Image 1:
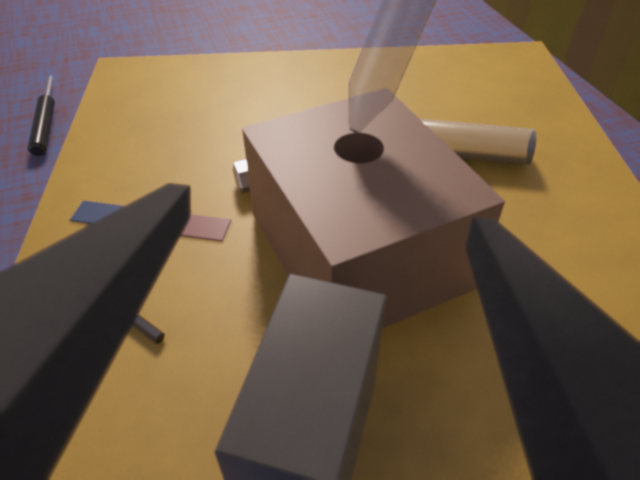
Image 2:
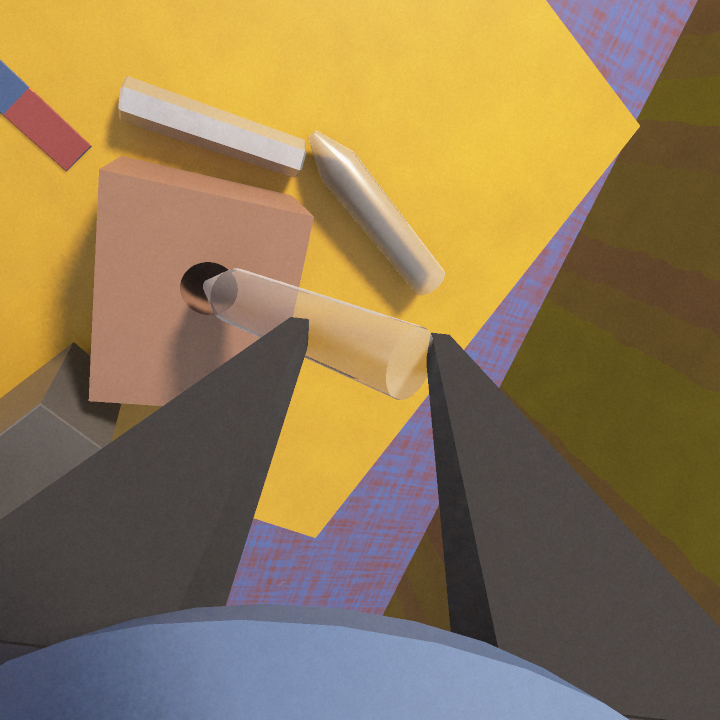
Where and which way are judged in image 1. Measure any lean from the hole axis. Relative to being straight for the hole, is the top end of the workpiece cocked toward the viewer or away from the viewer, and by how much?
Away from the viewer, 23.1°

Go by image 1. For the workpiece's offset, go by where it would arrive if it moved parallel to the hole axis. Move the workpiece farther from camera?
No

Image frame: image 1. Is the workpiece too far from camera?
Yes

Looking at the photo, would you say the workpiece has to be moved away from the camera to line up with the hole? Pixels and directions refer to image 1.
No

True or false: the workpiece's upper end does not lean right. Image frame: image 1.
false

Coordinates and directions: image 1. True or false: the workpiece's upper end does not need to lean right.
true

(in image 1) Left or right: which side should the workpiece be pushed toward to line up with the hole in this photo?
right
